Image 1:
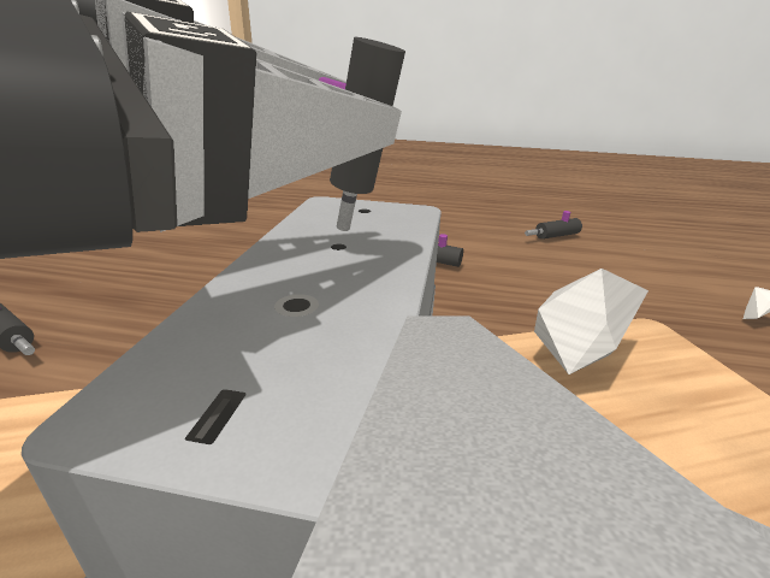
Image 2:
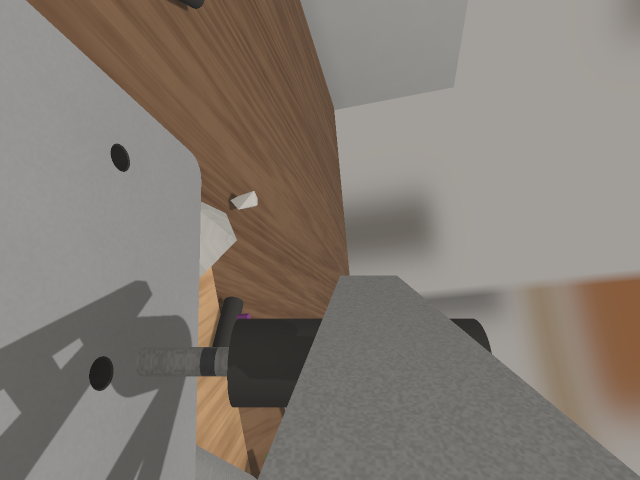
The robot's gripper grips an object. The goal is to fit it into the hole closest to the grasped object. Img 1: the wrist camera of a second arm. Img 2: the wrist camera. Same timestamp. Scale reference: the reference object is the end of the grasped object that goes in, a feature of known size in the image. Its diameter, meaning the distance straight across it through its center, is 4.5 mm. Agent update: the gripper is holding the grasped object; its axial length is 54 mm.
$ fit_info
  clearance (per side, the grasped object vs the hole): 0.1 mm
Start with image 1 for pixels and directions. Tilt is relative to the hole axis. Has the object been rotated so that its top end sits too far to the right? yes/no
yes
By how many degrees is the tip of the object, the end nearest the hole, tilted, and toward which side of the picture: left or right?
11° to the left
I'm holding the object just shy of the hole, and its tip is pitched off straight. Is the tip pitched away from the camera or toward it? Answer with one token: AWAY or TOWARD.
AWAY
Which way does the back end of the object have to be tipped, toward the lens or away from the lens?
Away from the lens
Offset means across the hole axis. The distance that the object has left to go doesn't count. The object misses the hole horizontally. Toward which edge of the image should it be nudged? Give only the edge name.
left
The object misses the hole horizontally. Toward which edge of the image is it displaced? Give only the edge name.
right
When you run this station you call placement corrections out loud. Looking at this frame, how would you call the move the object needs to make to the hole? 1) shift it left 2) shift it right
1
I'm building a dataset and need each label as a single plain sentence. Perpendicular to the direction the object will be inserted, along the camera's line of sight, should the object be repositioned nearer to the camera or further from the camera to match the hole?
It should be repositioned nearer to the camera.
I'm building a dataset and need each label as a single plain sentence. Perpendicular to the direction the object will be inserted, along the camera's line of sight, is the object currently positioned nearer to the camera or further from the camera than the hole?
It is positioned further from the camera.
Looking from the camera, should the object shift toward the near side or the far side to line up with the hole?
Near side
